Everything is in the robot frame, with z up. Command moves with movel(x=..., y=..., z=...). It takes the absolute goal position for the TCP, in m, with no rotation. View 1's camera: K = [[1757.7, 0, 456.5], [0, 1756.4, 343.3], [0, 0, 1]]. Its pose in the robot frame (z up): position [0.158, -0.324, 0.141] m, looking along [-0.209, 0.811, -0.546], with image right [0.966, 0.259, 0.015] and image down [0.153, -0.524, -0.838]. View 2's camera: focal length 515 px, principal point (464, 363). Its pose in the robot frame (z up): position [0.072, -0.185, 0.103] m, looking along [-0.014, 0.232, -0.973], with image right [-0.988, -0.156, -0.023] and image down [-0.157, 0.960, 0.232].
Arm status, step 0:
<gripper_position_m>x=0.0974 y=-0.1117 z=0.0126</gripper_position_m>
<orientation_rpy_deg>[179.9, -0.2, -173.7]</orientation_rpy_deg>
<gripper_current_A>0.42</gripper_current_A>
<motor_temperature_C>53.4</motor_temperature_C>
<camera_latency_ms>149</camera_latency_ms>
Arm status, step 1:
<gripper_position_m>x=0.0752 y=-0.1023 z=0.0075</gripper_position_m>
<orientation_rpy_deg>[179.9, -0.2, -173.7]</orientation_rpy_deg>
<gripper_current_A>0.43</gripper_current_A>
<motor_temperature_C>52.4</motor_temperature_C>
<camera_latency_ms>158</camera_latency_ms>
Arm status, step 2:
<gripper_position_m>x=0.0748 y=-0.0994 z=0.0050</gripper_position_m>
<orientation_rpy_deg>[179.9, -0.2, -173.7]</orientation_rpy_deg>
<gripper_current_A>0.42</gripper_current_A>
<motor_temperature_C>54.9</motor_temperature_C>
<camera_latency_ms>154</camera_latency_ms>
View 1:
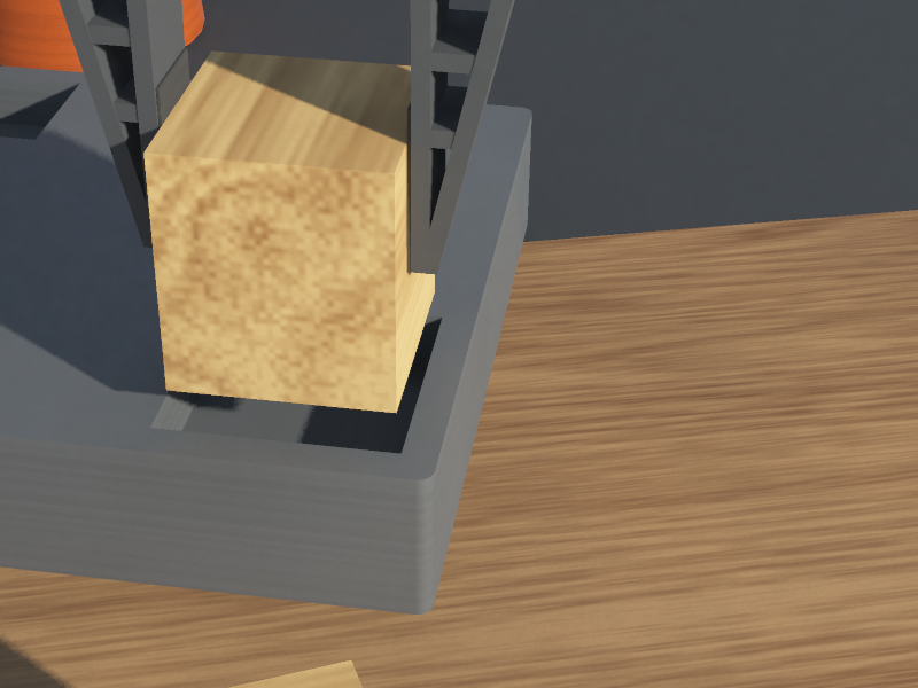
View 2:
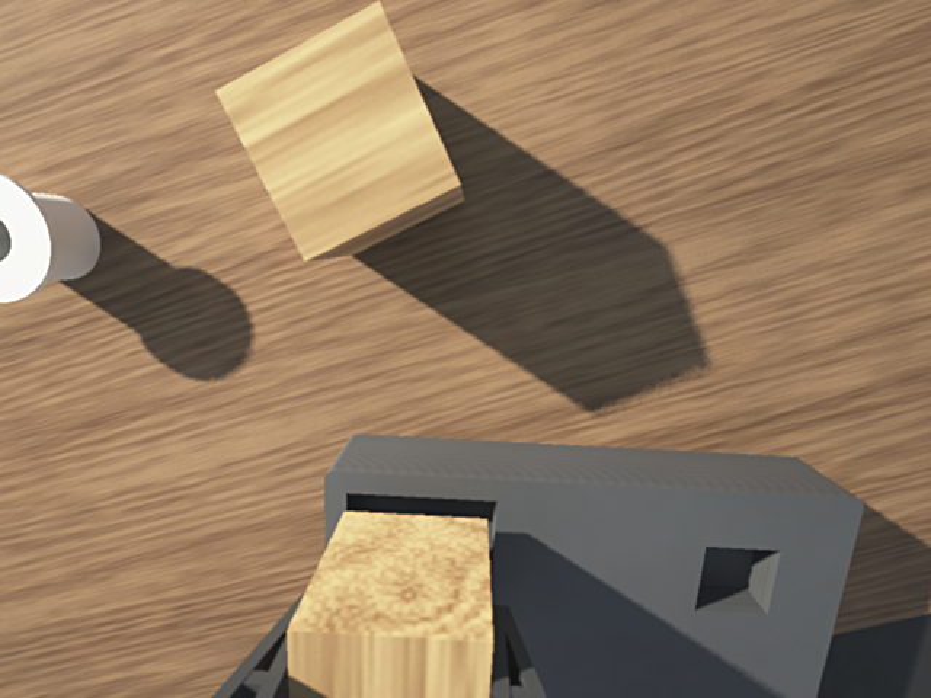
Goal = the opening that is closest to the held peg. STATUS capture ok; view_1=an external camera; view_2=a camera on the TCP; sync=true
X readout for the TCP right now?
0.0748 m
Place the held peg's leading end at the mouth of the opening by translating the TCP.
movel(x=0.0741, y=-0.0995, z=-0.0012)
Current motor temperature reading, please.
54.9 C
